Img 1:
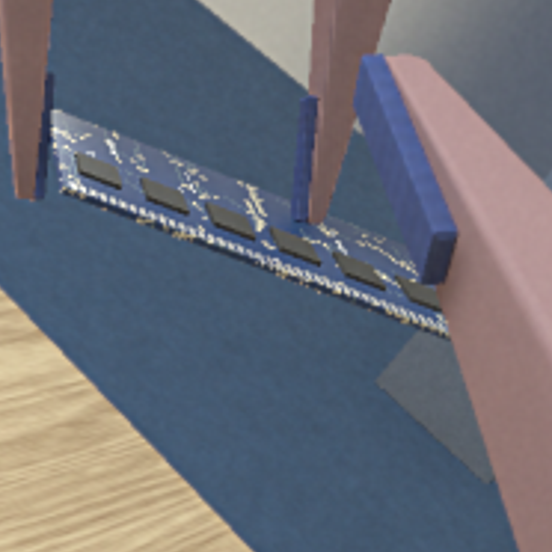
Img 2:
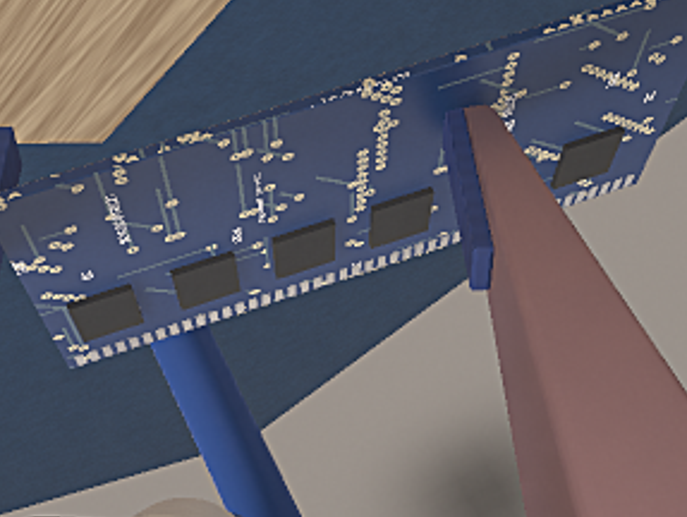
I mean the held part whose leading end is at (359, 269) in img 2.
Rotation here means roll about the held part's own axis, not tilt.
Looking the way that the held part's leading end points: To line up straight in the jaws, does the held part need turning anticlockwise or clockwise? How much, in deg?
17° clockwise
